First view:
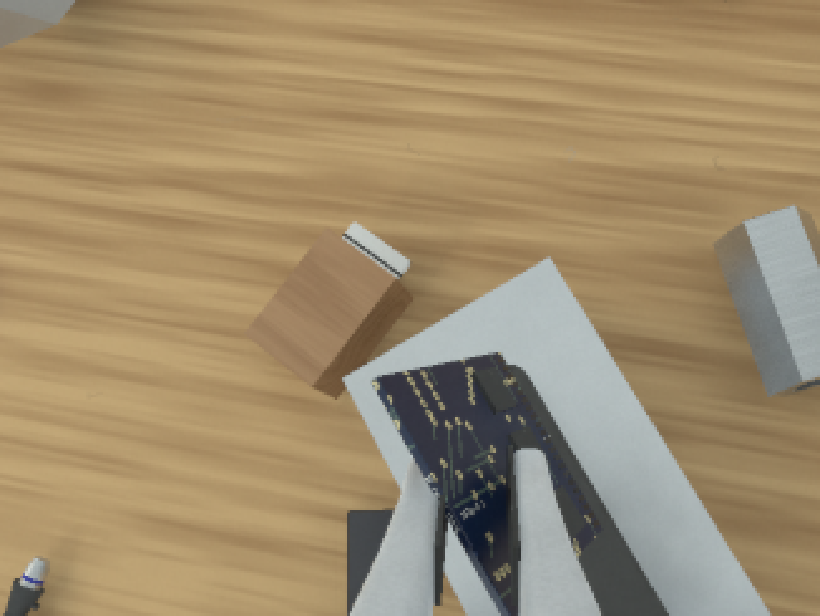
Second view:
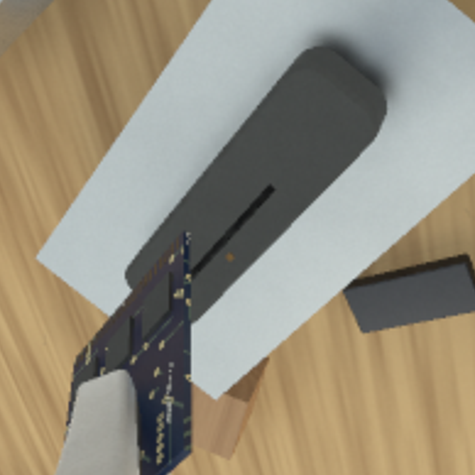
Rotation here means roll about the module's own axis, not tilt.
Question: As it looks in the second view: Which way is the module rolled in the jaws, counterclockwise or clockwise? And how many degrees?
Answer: Counterclockwise, 33.2°
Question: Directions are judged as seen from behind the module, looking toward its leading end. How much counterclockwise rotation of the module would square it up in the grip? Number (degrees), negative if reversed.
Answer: -33.2
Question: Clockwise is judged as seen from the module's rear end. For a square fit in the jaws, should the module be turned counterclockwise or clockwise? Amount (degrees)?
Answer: Clockwise, 33.2°
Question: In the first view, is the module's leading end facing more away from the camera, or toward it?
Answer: Away
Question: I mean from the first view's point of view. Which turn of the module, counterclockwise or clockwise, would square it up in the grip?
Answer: Clockwise
